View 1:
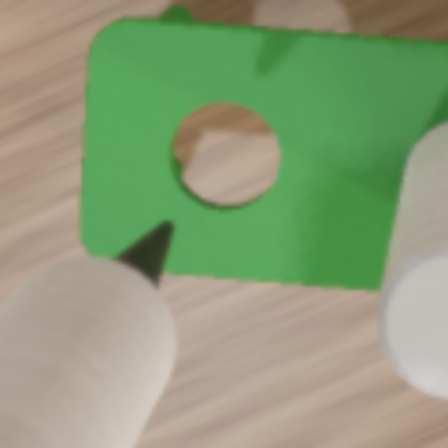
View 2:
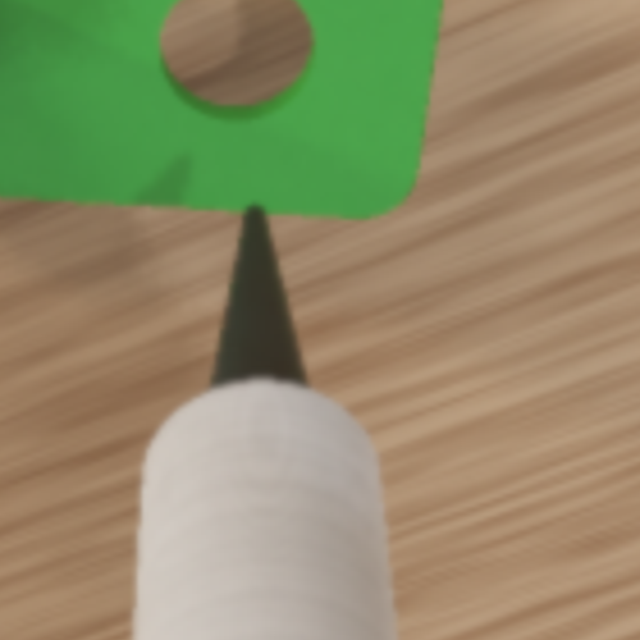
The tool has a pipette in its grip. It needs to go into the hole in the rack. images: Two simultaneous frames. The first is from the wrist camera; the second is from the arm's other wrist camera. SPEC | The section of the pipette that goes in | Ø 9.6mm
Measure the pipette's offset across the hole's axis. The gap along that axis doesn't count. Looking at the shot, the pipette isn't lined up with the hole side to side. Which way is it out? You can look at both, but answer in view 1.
Left
